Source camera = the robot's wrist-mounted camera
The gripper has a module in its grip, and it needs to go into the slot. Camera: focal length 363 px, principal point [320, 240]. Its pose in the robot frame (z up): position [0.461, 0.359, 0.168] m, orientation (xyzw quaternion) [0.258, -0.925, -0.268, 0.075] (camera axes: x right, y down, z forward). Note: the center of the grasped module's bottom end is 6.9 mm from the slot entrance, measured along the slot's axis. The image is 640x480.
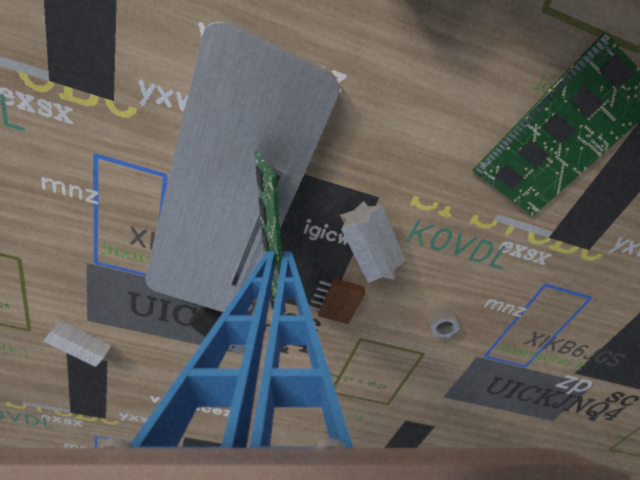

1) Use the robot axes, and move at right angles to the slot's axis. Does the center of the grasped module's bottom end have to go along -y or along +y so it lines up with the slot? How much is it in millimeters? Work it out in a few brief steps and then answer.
Move right ≈ -2.6 mm, along [-0.98, -0.22, 0.00]
Move farther from the camera ≈ 11.7 mm, along [-0.22, 0.98, 0.00]
y: -2.6 × -0.22 + 11.7 × 0.98 = 12.0 mm
=> 12.0 mm +y
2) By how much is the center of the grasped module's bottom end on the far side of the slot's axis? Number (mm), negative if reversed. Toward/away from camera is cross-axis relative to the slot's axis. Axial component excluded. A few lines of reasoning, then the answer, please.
Leading end at [262, 224], slot at [253, 235]
Gap along the axis ≈ 6.9 mm
Pushed straight in, it lands at [264, 217]
Its miss has a component of 20.0 px closer to the camera
Scale that way ≈ 1.71 px/mm
Offset = 20.0 / 1.71 = 11.7 mm
=> -11.7
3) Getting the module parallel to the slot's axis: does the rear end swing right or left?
left
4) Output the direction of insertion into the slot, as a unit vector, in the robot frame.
[0.00, 0.00, -1.00]
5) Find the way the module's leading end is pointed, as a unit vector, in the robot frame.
[0.19, 0.25, -0.95]
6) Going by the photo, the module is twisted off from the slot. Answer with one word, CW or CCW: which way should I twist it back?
CW
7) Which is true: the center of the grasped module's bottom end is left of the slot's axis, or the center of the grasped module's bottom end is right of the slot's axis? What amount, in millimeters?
2.6 mm right
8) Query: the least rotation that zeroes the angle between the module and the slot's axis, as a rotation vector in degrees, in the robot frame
[-15, 11, 0]
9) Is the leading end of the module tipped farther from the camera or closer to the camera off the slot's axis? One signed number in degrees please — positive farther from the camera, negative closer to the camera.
12
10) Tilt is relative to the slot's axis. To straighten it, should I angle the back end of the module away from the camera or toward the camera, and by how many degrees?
Away from the camera, 12 degrees
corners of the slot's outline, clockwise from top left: [275, 174], [280, 176], [236, 286], [231, 284]
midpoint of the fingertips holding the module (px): [279, 257]
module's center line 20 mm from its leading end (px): [269, 242]
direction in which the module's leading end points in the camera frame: [-0.29, -0.41, 0.86]
